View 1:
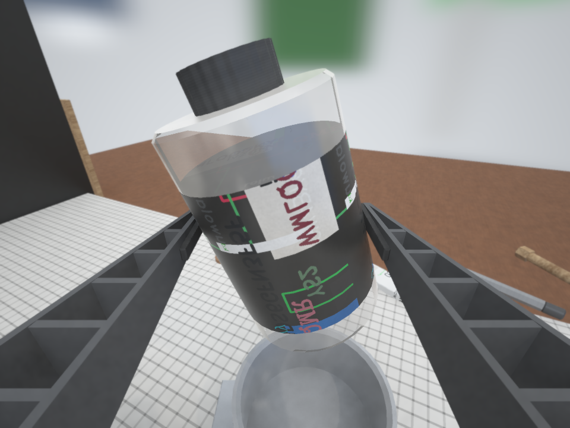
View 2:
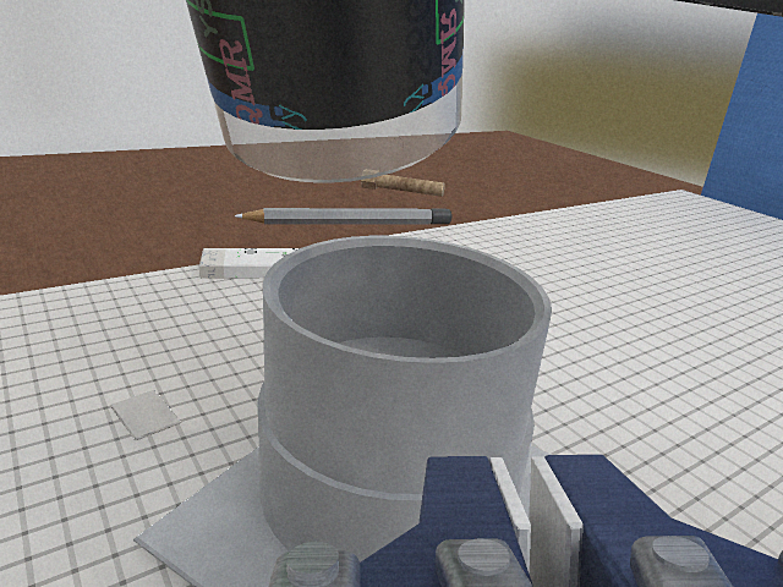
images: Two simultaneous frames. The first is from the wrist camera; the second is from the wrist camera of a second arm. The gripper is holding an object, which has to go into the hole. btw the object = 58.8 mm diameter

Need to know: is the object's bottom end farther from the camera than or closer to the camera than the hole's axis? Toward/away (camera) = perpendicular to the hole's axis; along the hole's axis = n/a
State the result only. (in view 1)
farther
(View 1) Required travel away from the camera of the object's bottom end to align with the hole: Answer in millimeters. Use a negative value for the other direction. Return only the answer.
-22.7
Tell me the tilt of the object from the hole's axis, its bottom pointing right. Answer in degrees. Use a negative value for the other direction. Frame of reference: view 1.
17
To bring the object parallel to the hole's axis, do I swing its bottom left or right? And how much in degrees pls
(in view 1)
17° left
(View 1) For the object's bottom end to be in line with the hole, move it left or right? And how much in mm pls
2.8 mm right
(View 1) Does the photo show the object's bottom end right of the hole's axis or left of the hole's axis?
left
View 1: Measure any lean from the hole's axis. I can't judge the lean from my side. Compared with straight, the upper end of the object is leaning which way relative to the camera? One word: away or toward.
toward
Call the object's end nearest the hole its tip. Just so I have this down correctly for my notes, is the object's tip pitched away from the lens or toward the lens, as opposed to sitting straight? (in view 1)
Away
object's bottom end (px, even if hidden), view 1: x=313, y=294
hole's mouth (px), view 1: x=312, y=390
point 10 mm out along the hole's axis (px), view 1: x=313, y=377
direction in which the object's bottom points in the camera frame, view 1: [0.31, 0.82, 0.48]
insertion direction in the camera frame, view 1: [0.00, 0.88, 0.47]
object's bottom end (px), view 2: x=343, y=124
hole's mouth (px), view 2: x=407, y=285
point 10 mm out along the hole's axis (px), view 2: x=411, y=249
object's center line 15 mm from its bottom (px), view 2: x=336, y=65
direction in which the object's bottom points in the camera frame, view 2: [0.06, 0.74, 0.67]
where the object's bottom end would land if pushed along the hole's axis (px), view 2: x=338, y=261
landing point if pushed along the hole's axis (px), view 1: x=309, y=345
